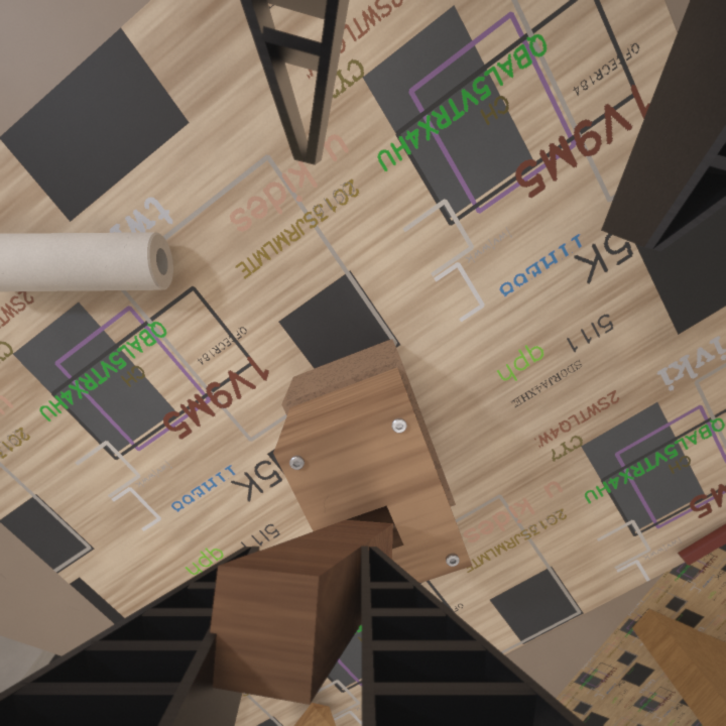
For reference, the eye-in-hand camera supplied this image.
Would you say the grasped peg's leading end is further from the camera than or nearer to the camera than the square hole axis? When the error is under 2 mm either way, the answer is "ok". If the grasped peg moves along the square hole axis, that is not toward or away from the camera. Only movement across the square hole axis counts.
ok

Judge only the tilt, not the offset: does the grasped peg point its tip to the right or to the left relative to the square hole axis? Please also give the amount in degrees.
Right, 11°

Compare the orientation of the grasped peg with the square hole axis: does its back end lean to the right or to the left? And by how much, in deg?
Left, 11°

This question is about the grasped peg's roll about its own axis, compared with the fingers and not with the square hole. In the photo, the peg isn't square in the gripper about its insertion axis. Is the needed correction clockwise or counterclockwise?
Counterclockwise

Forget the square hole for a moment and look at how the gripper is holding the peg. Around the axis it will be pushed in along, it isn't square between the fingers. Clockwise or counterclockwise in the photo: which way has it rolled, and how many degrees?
clockwise, 3 degrees

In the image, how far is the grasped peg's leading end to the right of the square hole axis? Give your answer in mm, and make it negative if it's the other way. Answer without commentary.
-1.7

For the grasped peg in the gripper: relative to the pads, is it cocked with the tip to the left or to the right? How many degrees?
Right, 12°

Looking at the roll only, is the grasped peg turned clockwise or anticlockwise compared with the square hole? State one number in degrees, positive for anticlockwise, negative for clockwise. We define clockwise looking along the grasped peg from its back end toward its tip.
-21

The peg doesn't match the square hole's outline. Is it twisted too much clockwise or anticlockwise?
clockwise

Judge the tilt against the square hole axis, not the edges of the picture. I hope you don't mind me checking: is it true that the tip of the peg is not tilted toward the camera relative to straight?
Yes
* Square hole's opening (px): (372, 533)
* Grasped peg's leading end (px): (367, 547)
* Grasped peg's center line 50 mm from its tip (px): (320, 584)
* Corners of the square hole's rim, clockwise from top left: (339, 521), (386, 505), (403, 545), (357, 560)
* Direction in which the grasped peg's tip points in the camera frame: [0.21, 0.24, 0.95]
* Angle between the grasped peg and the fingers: 30°
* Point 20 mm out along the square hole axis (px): (375, 580)
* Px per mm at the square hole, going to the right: 3.1
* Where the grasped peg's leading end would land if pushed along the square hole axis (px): (366, 535)
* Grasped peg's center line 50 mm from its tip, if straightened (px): (376, 718)
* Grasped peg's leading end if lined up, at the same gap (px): (372, 545)
